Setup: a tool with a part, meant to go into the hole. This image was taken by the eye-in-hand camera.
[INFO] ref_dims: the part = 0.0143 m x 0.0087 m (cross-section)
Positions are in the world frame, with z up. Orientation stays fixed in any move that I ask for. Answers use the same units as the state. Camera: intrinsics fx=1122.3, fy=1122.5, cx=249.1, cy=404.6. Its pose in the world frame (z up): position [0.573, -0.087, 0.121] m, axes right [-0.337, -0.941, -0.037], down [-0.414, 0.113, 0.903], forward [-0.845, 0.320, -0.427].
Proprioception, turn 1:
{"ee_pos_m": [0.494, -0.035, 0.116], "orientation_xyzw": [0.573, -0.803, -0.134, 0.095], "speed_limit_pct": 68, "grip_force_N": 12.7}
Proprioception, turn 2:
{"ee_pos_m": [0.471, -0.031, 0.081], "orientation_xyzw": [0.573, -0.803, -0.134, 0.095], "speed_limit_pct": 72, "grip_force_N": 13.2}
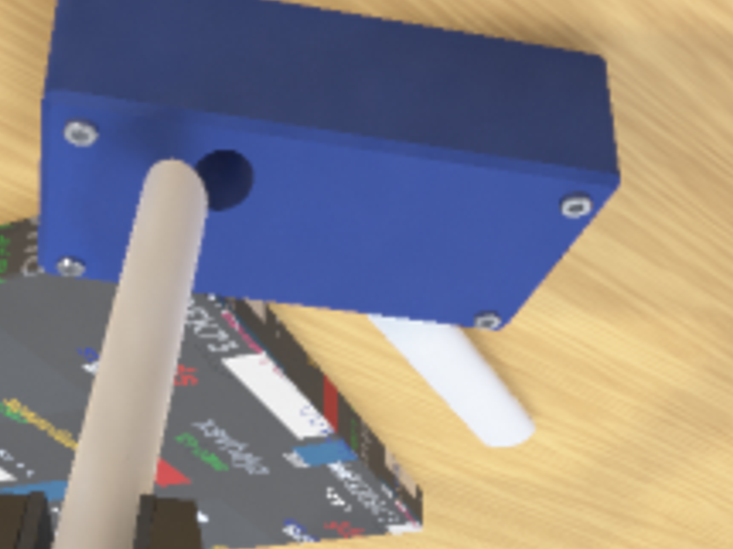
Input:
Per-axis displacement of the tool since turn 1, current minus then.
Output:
[-0.023, 0.004, -0.035]
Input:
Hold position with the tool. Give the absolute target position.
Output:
[0.471, -0.031, 0.081]
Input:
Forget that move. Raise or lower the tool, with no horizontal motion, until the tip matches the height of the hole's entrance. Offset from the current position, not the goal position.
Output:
[0.000, 0.000, -0.007]
